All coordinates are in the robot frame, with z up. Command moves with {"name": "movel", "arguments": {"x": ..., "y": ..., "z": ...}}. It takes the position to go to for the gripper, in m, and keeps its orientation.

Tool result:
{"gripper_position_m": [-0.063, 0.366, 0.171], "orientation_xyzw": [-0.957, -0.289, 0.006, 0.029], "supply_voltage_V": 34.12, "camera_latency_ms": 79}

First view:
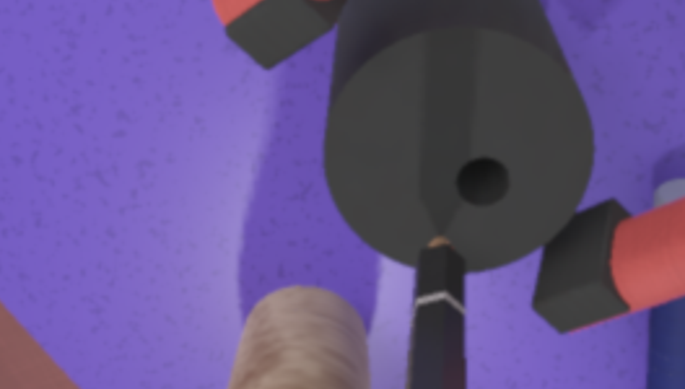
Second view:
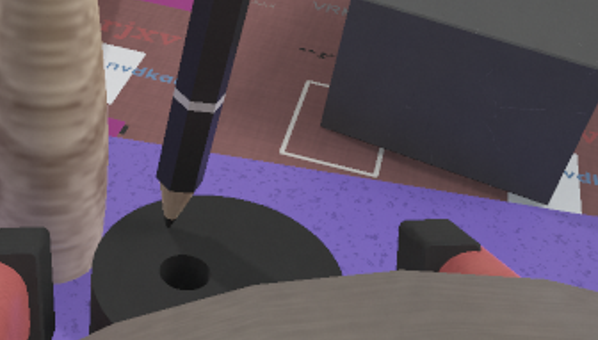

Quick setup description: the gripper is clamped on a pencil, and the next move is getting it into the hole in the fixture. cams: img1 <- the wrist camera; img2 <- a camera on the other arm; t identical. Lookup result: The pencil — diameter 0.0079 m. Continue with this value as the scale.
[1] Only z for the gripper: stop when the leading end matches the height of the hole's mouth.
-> {"name": "movel", "arguments": {"x": -0.063, "y": 0.366, "z": 0.171}}

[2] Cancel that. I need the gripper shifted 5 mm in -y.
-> {"name": "movel", "arguments": {"x": -0.063, "y": 0.361, "z": 0.171}}
